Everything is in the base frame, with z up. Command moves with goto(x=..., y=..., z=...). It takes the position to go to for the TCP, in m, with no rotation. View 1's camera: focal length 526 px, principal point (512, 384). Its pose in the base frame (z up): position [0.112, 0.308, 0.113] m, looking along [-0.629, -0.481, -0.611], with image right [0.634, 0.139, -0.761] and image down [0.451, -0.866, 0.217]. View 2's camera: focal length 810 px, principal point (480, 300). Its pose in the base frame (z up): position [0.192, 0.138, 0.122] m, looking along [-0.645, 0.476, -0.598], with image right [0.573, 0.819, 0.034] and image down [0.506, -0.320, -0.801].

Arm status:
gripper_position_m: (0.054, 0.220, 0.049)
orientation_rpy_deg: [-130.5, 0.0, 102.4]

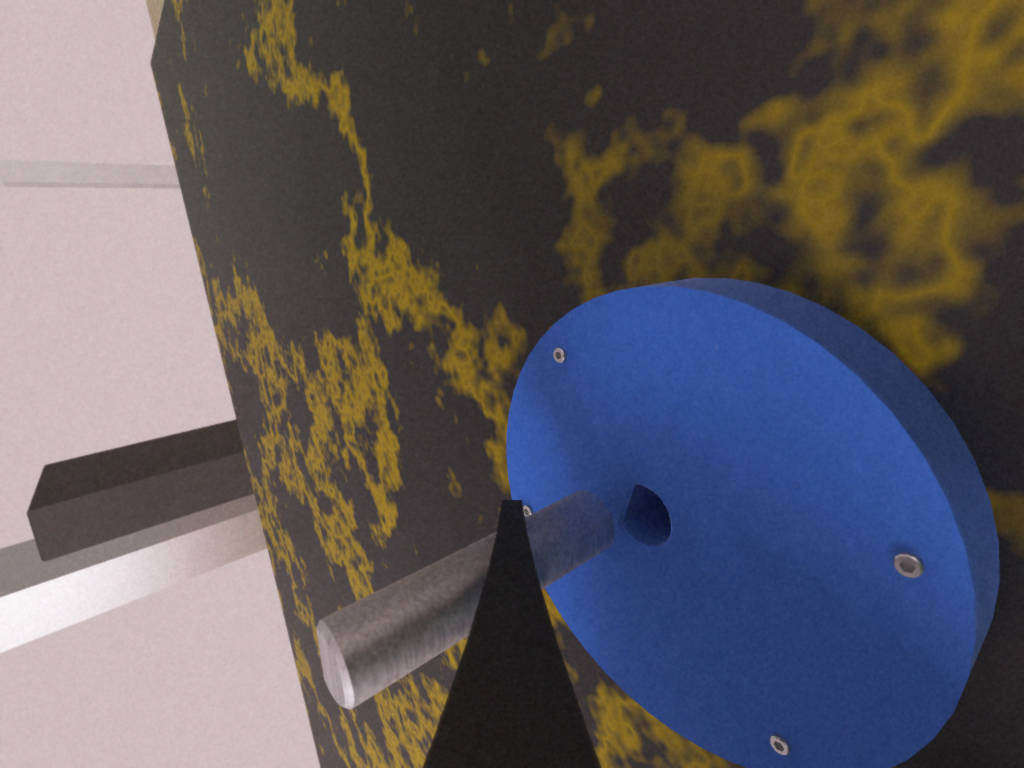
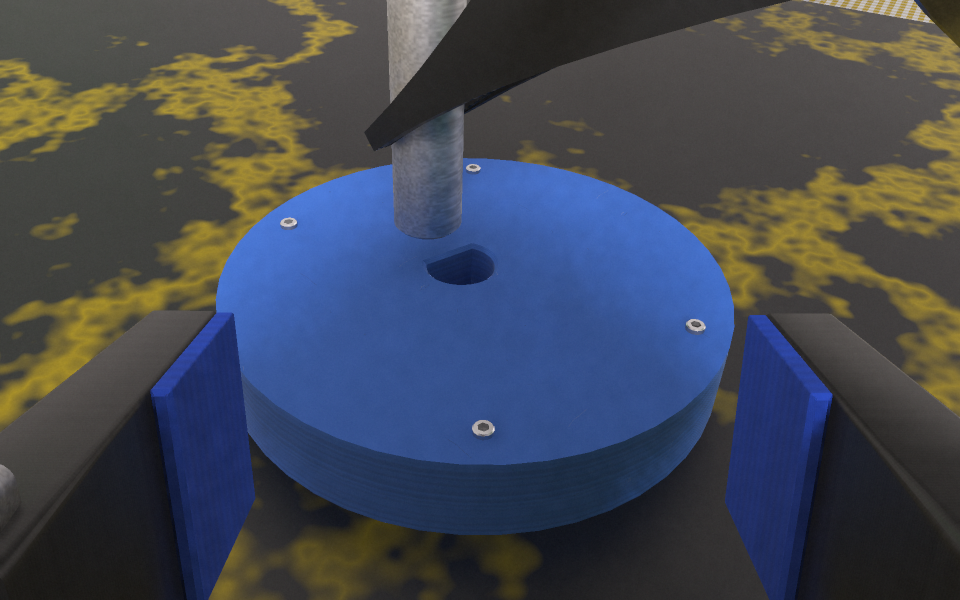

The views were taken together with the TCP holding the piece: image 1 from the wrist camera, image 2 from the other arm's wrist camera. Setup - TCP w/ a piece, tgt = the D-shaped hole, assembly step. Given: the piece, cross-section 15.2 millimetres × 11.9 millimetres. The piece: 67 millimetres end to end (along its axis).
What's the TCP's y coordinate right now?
0.220 m

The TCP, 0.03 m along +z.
goto(x=0.054, y=0.220, z=0.079)

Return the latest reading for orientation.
[-130.5, 0.0, 102.4]
